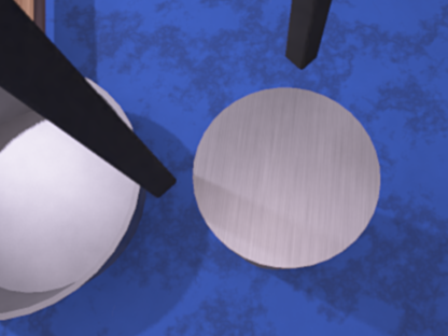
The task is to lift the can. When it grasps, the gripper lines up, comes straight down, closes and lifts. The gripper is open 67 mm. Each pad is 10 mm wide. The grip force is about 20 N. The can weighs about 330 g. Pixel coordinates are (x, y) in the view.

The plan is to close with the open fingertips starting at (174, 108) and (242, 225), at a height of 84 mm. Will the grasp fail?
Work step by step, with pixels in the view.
Way in: a finger hits the can at (259, 229).
Answer: Yes.
